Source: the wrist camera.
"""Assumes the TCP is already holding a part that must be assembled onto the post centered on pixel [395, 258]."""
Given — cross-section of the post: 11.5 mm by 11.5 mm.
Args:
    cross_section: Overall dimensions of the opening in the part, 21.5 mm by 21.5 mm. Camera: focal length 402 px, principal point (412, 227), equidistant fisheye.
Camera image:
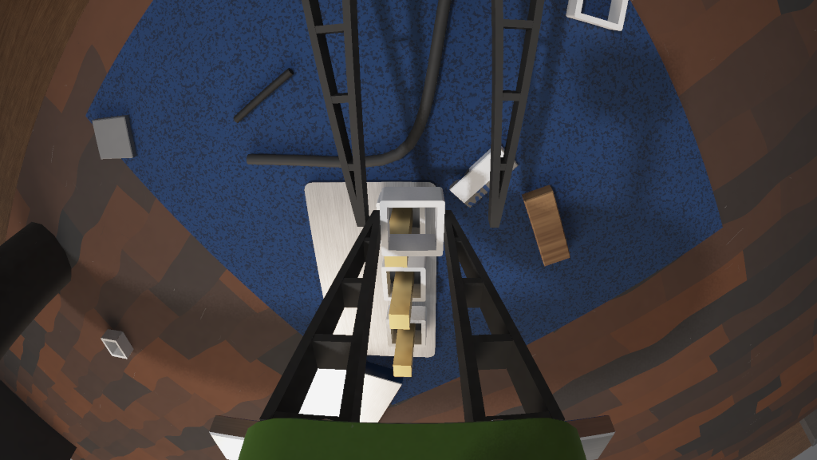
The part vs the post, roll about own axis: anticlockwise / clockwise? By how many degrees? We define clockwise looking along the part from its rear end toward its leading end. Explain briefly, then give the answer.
Across its leading end, its midline runs from (382, 213) to (441, 213)
Matched to the post, that would run from (382, 214) to (441, 213)
So it's rolled about 1° clockwise
Answer: clockwise, 1°

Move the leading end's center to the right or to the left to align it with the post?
left

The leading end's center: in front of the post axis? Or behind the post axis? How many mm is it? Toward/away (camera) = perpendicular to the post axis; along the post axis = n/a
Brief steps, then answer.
Leading end at (412, 213), post at (395, 258)
Gap along the axis ≈ 1.3 mm
Pushed straight on, it lands at (412, 212)
Its miss has a component of 47.4 px toward the viewer
Scale that way ≈ 1.74 px/mm
Offset = 47.4 / 1.74 = 27.2 mm
Answer: in front, 27.2 mm
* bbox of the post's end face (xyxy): [383, 248, 407, 267]
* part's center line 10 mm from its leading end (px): (412, 224)
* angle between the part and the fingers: 0°
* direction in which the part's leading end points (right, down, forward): [0.00, -0.48, 0.88]
